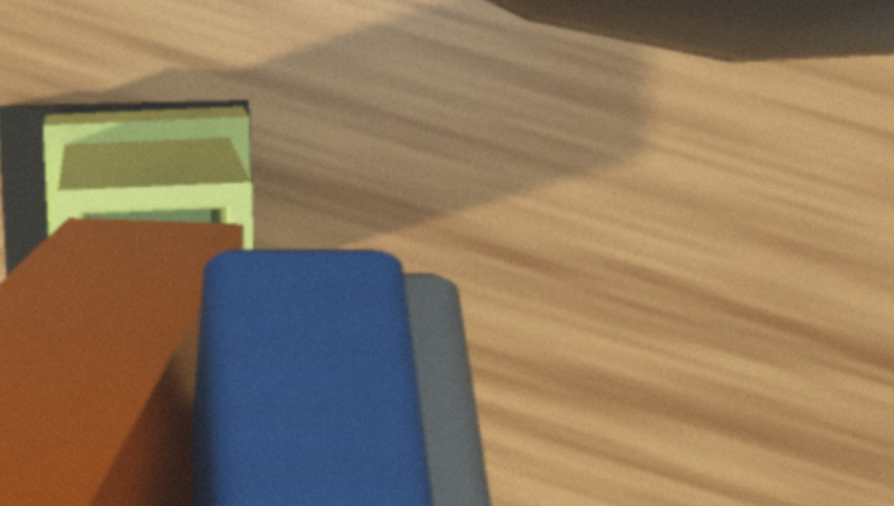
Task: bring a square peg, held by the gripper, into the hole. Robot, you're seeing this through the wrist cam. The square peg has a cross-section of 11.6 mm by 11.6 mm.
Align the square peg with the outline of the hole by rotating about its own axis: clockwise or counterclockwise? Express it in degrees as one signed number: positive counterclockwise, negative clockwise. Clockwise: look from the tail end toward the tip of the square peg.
3
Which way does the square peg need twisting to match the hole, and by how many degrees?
Counterclockwise, 3°
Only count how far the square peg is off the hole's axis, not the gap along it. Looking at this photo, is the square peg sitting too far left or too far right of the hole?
It's sitting too far left.
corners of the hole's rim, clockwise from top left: [84, 214], [227, 208], [231, 346], [90, 352]
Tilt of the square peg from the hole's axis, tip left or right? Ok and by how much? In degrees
11 degrees right
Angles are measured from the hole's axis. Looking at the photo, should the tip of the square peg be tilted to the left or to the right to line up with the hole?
To the left.
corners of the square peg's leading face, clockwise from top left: [68, 217], [244, 223], [241, 396], [69, 387]
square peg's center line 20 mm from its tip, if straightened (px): [166, 394]
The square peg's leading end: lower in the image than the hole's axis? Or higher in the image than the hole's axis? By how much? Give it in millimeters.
7 mm higher
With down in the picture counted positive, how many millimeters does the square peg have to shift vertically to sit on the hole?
7 mm
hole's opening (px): [158, 281]
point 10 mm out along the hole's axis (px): [162, 308]
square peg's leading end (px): [155, 307]
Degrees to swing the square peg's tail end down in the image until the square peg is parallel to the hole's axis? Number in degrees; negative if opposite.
0
